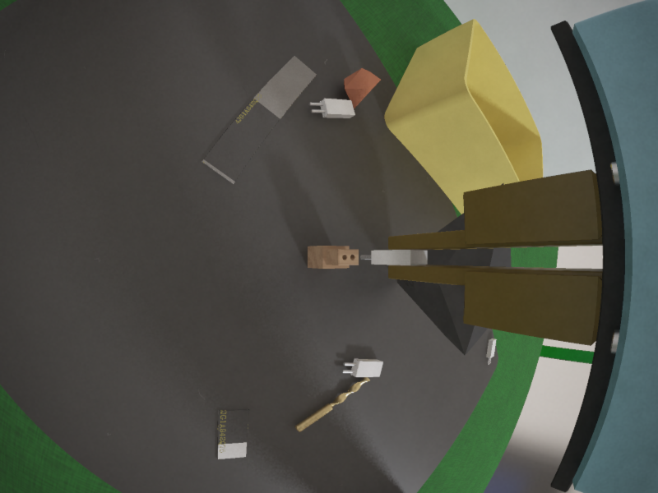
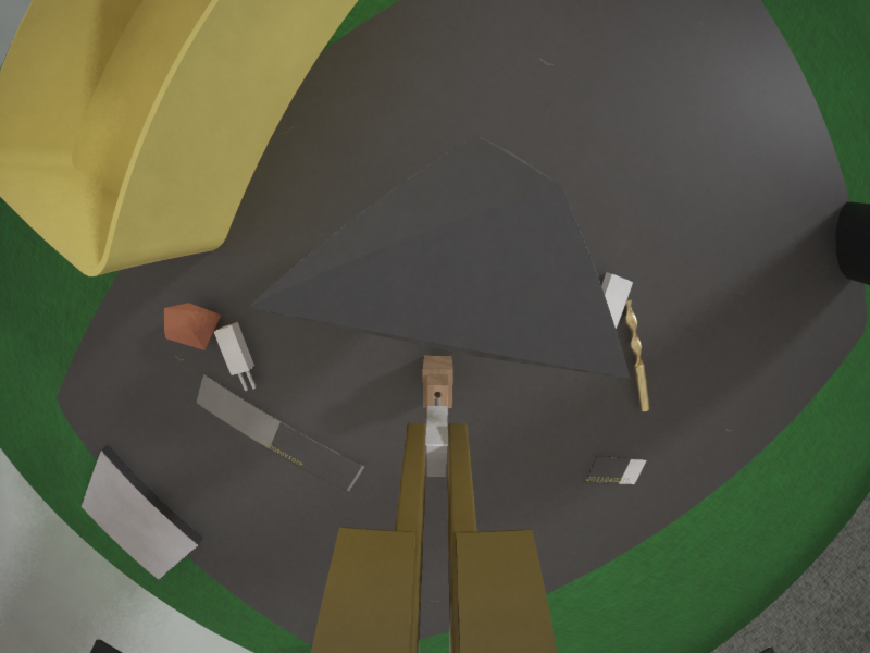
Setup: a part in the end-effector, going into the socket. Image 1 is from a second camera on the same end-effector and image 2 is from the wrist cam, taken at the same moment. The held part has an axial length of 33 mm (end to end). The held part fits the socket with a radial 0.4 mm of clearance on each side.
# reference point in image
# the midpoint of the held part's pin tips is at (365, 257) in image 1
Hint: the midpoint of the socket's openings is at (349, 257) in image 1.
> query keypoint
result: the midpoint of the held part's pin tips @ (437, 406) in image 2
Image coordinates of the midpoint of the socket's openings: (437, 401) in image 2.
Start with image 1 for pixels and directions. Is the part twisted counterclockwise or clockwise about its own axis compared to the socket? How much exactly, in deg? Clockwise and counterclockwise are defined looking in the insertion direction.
0 degrees

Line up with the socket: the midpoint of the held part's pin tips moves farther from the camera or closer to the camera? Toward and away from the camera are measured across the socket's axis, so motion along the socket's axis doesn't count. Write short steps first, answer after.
Image 1: tip at (365, 257), socket at (349, 257)
Image 2: tip at (437, 406), socket at (437, 401)
Let g be the gap along the axis, d the offset away from image 1's camera, and s the offset downward in image 1
s ≈ -0.1 mm
In image 1 it looks 8.0 mm out along the axis: 0.62 g + 0.79 d = 8.0
In image 2 it looks 1.9 mm out along the axis: 0.46 g - 0.89 d + 0.01 s = 1.9
Solving: g = 9.4 mm, d = 2.7 mm
Answer: closer

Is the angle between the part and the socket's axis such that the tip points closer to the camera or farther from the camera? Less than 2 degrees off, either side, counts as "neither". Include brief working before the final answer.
Tip at (365, 257)
30 mm back along its center line: (414, 257)
If it were straight, that would be at (414, 257)
The difference has a component of 0.0 px closer to the camera
At about 1.53 px/mm, that's 0.0 / 1.53 = 0.0 mm
Its back end leans asin(0.0 / 30) = 0° that way
Answer: neither
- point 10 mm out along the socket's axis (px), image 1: (362, 257)
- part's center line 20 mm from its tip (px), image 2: (437, 437)
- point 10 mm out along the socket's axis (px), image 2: (437, 414)
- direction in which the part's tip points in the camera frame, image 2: [0.00, -0.29, 0.96]
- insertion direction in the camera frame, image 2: [0.00, -0.29, 0.96]
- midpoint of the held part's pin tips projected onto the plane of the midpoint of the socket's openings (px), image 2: (437, 394)
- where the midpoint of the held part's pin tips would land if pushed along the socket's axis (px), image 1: (353, 257)
